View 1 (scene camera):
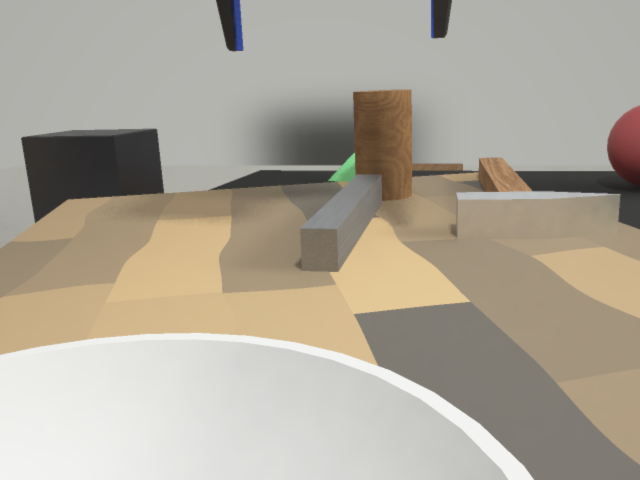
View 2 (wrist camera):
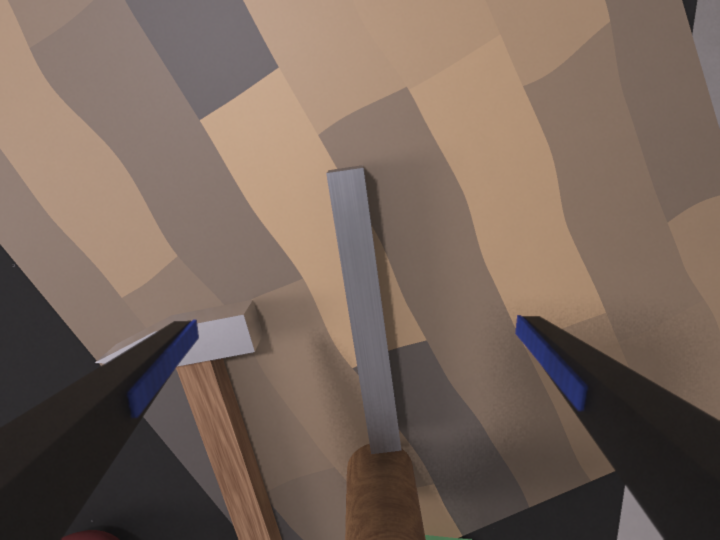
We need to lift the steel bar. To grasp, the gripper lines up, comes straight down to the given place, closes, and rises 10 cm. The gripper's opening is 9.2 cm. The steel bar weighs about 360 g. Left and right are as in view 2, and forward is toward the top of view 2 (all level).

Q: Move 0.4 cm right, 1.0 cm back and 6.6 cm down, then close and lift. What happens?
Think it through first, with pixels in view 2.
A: Open fingertips: (261, 286) and (468, 283)
Their height above the table: 3.0 cm
Way in: clear.
Between the pads: nothing. They close 1.1 cm short of it.
Answer: The fingers miss it, and close on air.
